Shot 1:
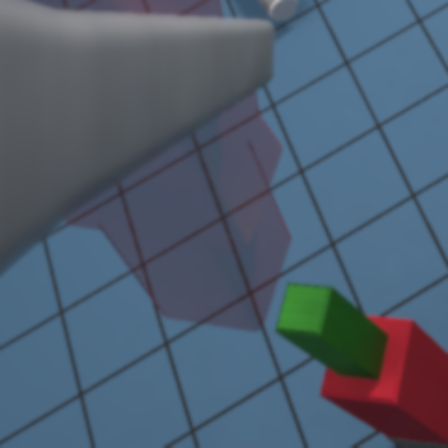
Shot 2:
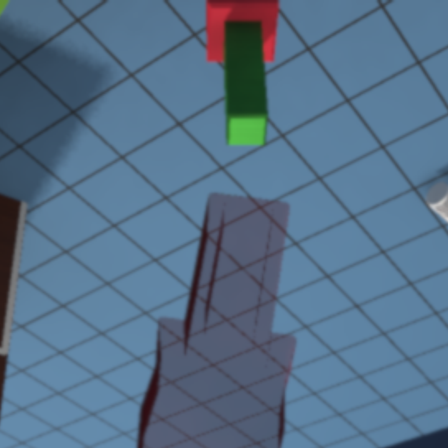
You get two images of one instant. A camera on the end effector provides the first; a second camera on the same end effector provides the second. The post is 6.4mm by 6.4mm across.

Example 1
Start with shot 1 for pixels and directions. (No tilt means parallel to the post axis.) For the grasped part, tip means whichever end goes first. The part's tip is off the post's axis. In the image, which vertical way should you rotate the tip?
Up
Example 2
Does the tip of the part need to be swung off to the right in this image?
Yes.
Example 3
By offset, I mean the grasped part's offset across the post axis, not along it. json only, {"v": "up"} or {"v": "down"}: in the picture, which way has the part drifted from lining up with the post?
{"v": "down"}
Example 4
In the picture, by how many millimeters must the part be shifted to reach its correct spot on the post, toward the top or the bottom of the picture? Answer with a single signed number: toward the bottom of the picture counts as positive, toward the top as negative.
-2.8 mm
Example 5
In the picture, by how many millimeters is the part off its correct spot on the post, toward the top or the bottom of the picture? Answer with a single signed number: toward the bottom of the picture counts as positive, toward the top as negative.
+2.8 mm
